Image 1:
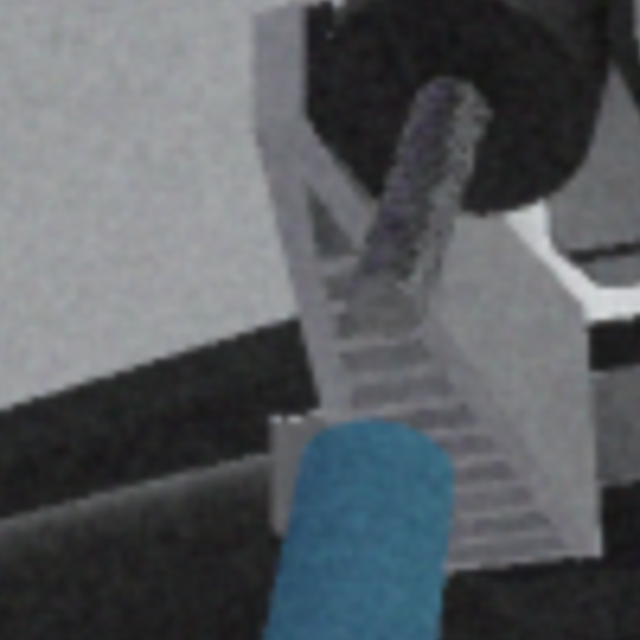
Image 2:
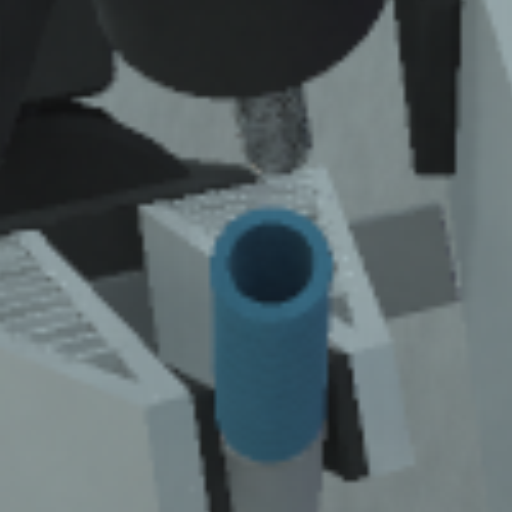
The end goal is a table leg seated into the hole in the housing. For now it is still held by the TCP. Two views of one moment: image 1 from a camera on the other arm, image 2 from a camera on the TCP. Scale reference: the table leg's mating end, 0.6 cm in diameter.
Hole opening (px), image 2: [271, 262]
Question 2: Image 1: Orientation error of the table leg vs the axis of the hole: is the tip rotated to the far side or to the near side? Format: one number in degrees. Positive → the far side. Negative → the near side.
+1
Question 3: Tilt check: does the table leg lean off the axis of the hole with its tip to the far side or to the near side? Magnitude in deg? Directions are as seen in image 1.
Far side, 1 degree
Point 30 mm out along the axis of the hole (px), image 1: [423, 180]
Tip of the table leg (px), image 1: [383, 310]
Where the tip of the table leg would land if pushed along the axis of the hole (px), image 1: [360, 450]
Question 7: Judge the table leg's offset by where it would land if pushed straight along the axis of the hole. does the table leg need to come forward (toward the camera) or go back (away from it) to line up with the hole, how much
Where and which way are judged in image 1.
back, 2.0 mm
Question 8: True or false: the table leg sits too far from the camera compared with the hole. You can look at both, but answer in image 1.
False
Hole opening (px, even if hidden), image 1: [377, 473]
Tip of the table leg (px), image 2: [277, 145]
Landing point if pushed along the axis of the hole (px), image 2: [276, 236]
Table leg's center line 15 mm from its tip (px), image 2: [256, 34]
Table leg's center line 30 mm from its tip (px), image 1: [470, 54]
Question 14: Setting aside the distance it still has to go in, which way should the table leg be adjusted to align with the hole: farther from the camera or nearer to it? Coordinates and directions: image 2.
Nearer
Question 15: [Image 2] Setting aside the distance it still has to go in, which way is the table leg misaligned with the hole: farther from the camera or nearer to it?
Farther
